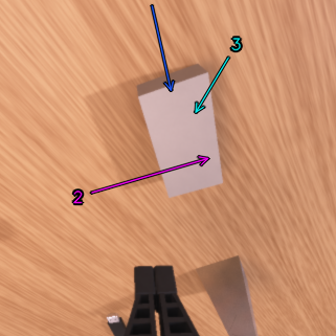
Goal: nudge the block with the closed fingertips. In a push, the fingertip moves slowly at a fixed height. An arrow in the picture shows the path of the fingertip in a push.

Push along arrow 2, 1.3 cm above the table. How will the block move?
It slides, and turns counterclockwise by about 55° (seen from above).
